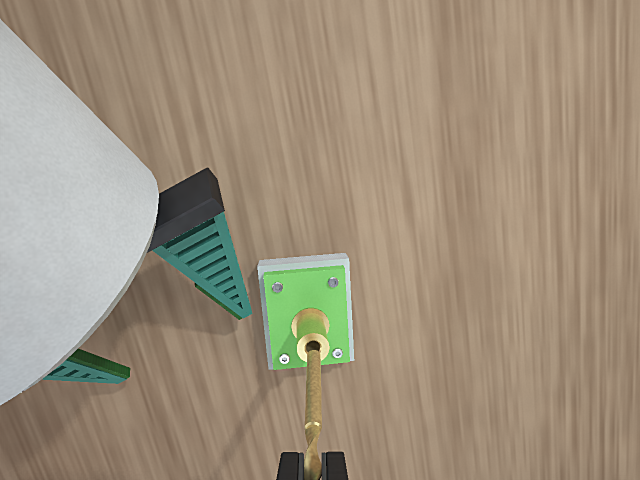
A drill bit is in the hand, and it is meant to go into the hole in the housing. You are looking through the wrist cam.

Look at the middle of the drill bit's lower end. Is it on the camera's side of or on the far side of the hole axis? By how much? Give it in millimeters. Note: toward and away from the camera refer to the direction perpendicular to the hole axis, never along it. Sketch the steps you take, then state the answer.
Leading end at (313, 354), hole at (313, 348)
Gap along the axis ≈ 3.6 mm
Pushed straight in, it lands at (313, 349)
Its miss has a component of 1.4 px away from the camera
Scale that way ≈ 2.39 px/mm
Offset = 1.4 / 2.39 = 0.6 mm
So: 0.6 mm to the far side
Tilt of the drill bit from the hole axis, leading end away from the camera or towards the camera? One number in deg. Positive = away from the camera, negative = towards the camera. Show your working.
If it were straight, the drill bit would be seen about 30° from end-on
It's seen about 39° from end-on
Its rear end leans 39 - 30 = 9° away from the camera, so its leading end points towards the camera
So: -9
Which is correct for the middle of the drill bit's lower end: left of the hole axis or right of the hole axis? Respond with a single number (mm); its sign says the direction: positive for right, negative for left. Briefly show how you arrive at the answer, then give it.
Leading end at (313, 354), hole at (313, 348)
Gap along the axis ≈ 3.6 mm
Pushed straight in, it lands at (313, 349)
Its miss has a component of 0.0 px right
Scale that way ≈ 2.62 px/mm
Offset = 0.0 / 2.62 = 0.0 mm
So: 0.0
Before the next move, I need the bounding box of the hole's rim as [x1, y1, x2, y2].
[305, 341, 320, 354]
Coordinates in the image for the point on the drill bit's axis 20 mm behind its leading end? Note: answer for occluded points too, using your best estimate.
(313, 396)
